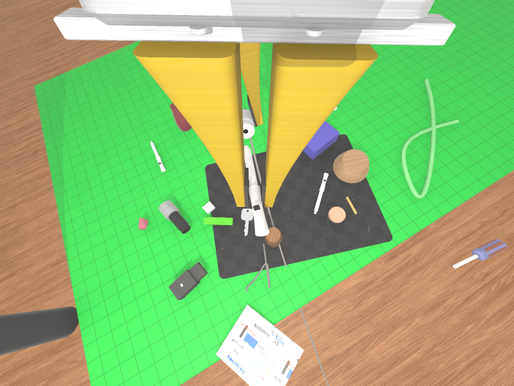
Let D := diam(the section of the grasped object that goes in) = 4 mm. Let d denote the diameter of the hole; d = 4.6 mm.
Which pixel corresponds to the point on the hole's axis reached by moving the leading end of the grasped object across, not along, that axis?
[246, 146]

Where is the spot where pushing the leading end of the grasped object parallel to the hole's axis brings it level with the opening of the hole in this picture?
[245, 131]

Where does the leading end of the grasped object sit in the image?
[246, 146]

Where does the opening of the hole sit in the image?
[245, 131]

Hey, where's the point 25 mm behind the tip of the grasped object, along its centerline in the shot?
[250, 167]

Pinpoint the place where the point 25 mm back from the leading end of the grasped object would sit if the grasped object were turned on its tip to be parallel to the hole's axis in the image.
[247, 168]

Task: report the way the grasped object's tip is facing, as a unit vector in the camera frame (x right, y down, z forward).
[-0.15, -0.78, 0.61]

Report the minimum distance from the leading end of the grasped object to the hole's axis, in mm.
0

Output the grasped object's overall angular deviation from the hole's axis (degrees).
5
